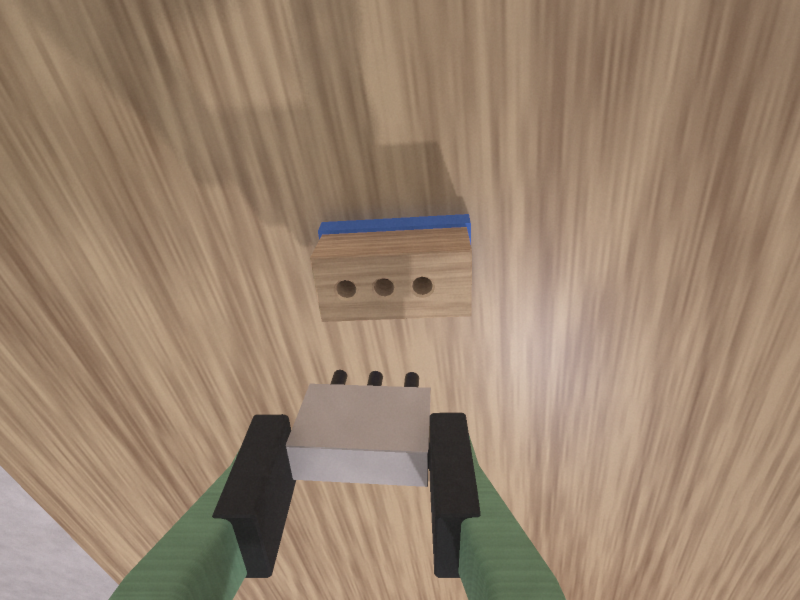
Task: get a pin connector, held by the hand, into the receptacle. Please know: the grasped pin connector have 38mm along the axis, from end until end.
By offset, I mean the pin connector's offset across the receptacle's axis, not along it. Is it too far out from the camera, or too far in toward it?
Too far out from the camera, 30.0 mm.
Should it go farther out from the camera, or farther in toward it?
Farther in toward the camera, 30.0 mm.
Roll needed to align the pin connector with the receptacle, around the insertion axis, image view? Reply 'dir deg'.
ccw 3
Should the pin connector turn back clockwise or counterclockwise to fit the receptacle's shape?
counterclockwise
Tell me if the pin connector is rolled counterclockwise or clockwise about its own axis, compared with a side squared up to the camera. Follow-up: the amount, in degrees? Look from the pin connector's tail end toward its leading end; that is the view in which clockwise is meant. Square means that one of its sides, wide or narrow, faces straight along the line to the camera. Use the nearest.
counterclockwise, 12 deg
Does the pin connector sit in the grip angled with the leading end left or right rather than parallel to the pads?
right
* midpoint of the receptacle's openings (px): (383, 288)
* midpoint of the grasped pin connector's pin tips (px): (376, 376)
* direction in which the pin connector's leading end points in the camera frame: [0.09, -0.49, 0.87]
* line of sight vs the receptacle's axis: 28 deg
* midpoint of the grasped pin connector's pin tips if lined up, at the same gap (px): (382, 297)
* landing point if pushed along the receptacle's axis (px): (377, 365)
